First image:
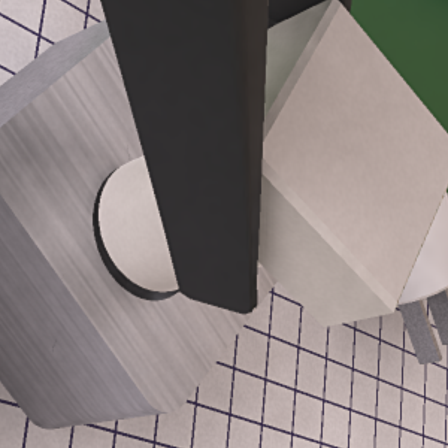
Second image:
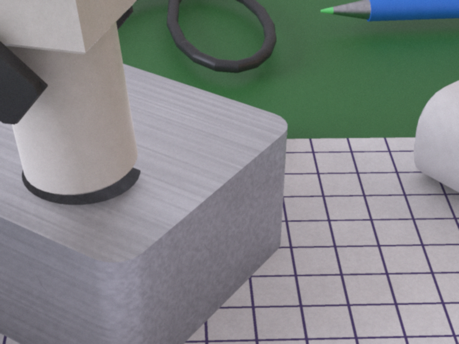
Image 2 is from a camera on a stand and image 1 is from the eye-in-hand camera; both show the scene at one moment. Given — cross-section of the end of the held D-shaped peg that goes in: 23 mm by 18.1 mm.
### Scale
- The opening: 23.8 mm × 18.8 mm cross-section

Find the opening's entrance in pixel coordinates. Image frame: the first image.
[147, 232]

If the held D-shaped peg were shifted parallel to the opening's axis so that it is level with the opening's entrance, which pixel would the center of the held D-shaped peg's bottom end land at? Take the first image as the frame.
[147, 227]

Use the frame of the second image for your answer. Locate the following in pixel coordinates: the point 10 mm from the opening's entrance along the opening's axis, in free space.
[78, 128]

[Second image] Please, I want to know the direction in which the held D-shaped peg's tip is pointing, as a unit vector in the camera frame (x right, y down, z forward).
[0.08, 0.81, 0.57]

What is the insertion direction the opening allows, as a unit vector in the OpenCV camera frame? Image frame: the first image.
[-0.76, 0.16, 0.63]

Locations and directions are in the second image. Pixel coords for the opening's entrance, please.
[81, 171]

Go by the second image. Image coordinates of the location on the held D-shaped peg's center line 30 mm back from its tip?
[53, 29]

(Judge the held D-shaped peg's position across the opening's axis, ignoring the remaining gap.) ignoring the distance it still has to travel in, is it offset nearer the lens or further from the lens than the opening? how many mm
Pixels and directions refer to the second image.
further from the lens, 0.8 mm

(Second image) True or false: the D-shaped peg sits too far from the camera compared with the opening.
True

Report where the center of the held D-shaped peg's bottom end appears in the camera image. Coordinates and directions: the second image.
[81, 163]

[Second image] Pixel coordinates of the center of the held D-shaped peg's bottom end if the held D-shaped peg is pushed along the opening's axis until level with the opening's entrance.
[81, 168]

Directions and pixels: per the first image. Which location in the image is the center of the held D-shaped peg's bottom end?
[152, 226]

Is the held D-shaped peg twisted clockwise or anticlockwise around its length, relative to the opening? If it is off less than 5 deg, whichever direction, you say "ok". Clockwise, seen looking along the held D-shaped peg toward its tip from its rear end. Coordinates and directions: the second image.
Anticlockwise

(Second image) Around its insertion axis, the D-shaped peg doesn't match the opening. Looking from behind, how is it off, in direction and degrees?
Counter-clockwise by 12°

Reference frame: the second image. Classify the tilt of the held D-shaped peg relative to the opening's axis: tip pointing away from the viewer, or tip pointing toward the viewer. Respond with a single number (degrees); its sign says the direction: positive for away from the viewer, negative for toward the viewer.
1

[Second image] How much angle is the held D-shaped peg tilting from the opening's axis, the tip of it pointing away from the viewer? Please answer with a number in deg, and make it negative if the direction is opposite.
1

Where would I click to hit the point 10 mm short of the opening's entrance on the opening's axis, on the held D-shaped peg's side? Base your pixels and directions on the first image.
[188, 220]
